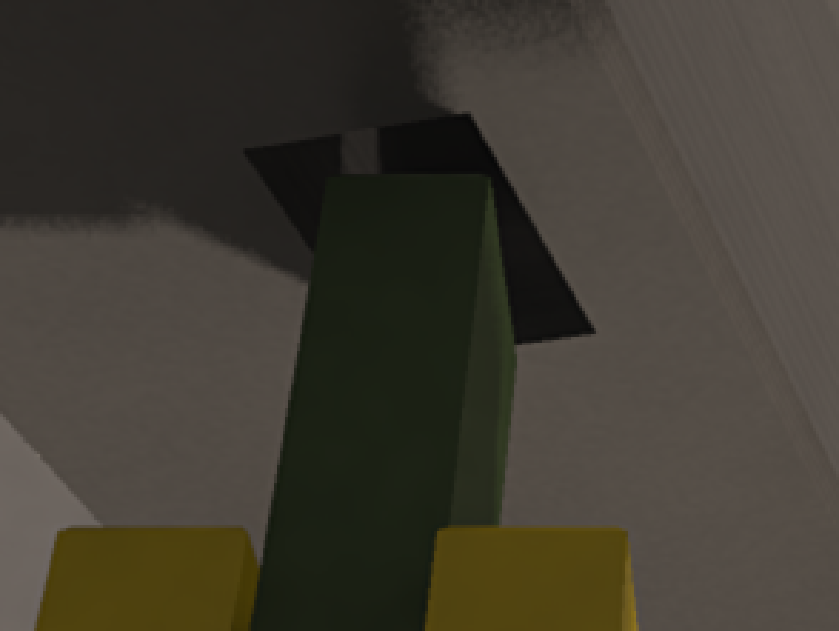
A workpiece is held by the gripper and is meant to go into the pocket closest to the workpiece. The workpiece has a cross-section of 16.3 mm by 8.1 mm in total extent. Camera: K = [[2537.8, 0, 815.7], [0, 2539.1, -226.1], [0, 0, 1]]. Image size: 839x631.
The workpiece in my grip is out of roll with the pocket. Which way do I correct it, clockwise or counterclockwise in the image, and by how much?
Counterclockwise, by 15°.

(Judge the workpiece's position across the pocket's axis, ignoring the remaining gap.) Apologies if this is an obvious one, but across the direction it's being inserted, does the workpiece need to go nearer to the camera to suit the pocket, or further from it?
further
